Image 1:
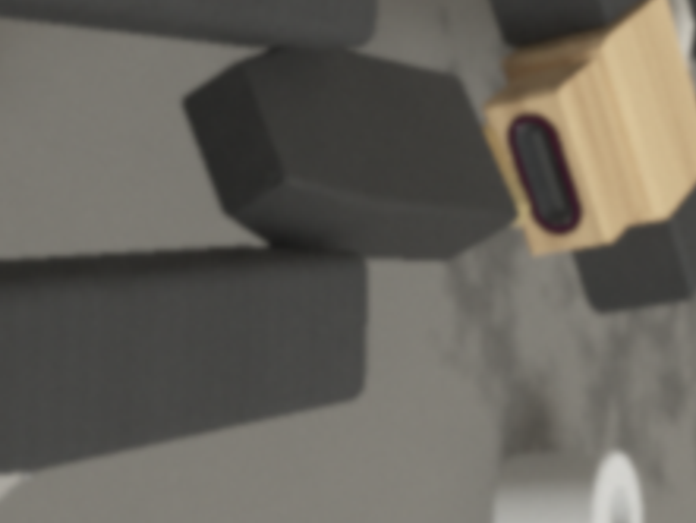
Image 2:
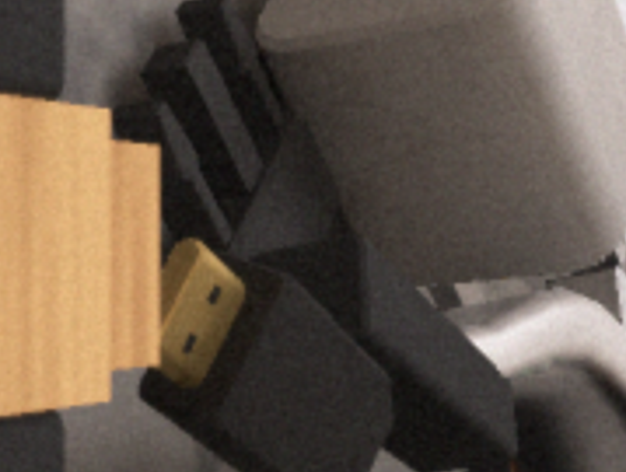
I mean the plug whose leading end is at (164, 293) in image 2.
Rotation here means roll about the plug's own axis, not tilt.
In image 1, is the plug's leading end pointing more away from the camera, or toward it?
Away

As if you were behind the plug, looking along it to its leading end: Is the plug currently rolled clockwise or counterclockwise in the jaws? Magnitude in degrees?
30 deg counterclockwise

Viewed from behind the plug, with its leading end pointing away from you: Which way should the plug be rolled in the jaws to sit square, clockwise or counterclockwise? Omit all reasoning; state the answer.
Clockwise

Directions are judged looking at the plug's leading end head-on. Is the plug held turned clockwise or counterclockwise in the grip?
Clockwise

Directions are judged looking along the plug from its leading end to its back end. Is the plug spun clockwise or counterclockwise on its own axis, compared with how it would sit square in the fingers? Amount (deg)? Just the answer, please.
30 deg clockwise
